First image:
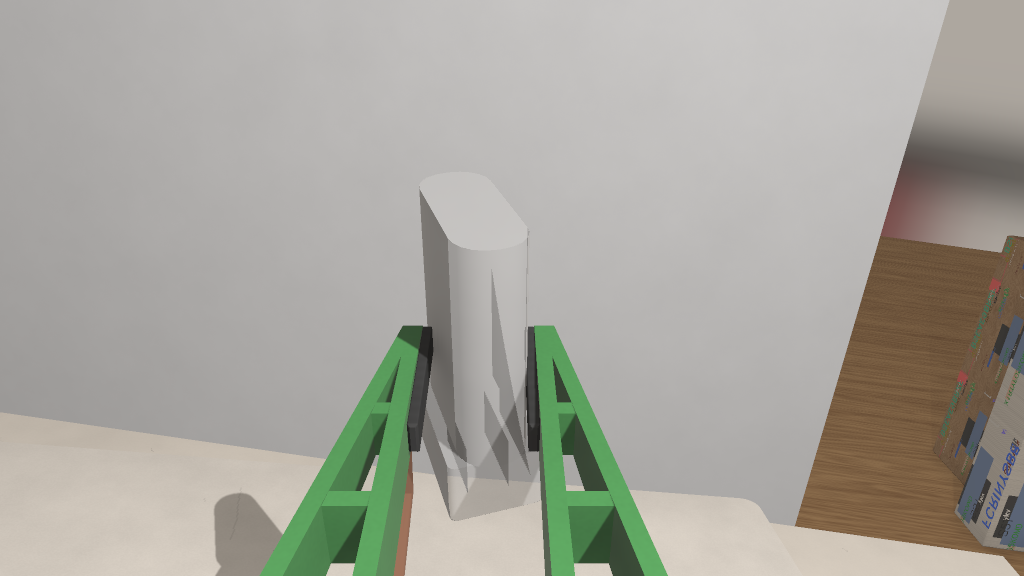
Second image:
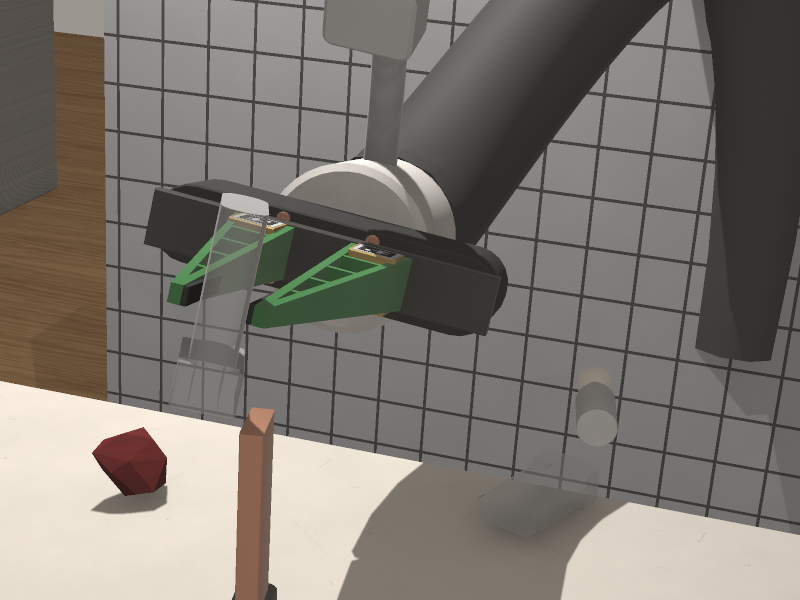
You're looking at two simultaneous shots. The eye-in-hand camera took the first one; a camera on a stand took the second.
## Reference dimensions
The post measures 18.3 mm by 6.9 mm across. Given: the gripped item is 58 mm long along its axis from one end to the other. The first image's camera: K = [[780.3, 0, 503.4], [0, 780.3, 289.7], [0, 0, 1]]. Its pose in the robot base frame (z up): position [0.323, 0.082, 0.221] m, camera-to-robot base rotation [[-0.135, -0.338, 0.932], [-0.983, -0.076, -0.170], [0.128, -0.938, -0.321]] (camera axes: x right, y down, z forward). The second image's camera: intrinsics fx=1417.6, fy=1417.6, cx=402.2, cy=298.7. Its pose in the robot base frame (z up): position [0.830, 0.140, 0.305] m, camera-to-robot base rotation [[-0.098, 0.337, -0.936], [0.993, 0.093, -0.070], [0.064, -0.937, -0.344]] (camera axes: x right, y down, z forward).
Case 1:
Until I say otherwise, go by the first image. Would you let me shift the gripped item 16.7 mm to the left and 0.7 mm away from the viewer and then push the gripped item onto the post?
No. Tilt the gripped item's top 7 deg to the right and 11 deg away from the viewer, pivoting on its bottom. Turn it 11 deg clockwise, as seen from its top. Then make that move, and guide it straight on.
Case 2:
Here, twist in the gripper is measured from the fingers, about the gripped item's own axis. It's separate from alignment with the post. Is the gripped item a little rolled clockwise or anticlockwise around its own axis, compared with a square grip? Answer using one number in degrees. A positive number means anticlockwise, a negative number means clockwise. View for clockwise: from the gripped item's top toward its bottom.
18
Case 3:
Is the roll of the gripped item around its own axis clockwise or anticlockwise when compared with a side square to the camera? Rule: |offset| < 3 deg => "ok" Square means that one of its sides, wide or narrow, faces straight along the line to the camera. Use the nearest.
Anticlockwise
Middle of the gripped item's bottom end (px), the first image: (476, 461)
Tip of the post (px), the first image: (396, 467)
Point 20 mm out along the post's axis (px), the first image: (404, 382)
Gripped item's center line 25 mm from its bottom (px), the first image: (474, 364)
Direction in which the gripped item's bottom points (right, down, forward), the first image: [0.00, 0.86, 0.50]
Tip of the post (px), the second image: (257, 421)
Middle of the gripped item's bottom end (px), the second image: (202, 399)
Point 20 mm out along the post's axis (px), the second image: (259, 357)
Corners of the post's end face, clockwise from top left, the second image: (251, 407), (275, 409), (263, 436), (238, 433)
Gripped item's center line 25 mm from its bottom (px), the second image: (220, 316)
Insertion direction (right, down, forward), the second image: [-0.06, 0.94, 0.34]
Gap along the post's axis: 3.9 mm
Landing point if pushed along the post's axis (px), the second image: (202, 412)
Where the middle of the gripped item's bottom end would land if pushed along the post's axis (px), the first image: (474, 477)
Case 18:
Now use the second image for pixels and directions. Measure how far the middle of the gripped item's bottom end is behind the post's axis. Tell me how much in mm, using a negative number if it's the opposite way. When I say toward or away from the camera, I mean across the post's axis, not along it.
5.9
